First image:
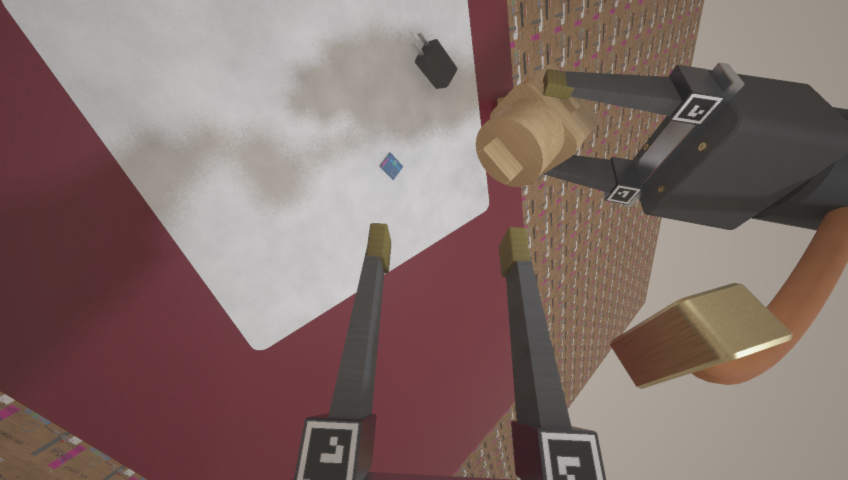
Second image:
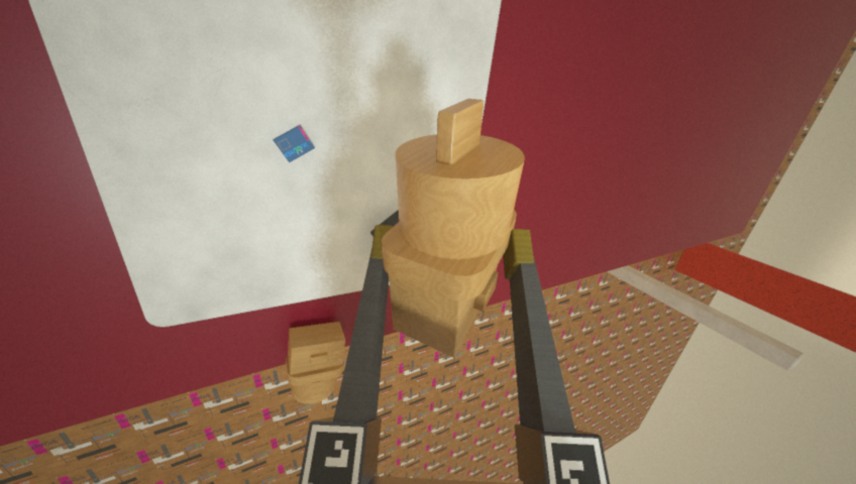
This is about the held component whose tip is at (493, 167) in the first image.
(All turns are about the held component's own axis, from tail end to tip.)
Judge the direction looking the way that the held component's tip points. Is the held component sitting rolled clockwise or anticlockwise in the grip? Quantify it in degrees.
anticlockwise, 26°
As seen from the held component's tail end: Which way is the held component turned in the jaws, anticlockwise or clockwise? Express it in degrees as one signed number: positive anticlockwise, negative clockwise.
26
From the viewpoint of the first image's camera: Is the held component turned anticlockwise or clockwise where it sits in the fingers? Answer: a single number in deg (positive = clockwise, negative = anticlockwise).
26
